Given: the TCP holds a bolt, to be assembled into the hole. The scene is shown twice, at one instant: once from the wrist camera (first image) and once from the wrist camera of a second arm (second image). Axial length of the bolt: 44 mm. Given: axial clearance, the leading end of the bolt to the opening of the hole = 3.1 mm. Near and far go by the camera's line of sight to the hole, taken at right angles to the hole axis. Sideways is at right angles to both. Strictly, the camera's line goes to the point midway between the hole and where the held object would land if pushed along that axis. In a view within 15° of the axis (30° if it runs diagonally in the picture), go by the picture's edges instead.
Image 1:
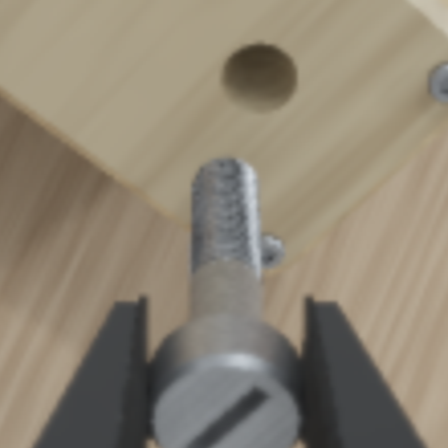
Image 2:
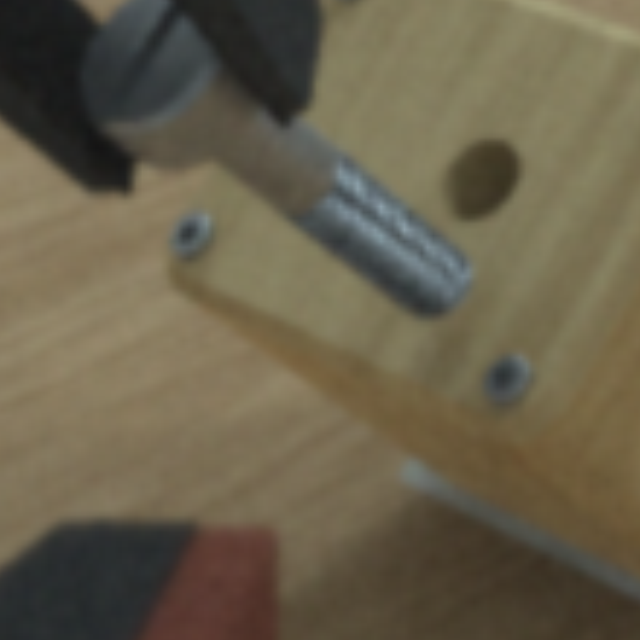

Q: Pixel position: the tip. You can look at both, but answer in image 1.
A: (225, 184)

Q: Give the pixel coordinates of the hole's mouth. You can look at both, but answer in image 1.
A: (259, 79)

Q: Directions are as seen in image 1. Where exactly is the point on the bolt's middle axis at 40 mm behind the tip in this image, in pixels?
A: (226, 396)

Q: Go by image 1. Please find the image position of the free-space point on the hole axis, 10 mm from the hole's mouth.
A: (261, 121)

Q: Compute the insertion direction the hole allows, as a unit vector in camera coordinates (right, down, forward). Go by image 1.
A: [0.00, -0.63, 0.78]

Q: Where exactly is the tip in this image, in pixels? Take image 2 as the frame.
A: (438, 285)

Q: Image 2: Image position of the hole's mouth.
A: (481, 179)

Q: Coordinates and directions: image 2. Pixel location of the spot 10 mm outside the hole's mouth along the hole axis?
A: (424, 131)

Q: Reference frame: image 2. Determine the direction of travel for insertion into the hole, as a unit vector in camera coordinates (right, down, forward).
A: [0.44, 0.43, 0.79]

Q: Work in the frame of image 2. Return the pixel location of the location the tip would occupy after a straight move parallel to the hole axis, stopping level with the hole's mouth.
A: (456, 299)

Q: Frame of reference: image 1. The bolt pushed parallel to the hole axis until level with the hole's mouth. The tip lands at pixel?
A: (225, 171)

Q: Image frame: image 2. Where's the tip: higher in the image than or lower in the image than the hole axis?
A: Lower

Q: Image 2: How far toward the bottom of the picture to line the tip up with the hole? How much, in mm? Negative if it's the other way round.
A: -10

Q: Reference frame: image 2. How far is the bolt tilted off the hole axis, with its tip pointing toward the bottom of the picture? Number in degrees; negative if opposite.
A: 0

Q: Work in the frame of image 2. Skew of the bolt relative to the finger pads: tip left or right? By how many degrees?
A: 0 degrees

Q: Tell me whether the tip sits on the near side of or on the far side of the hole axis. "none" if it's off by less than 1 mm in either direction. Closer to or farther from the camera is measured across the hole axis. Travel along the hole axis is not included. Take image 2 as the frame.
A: Near side

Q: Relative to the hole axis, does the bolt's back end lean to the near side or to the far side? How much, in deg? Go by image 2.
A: Far side, 1 degree
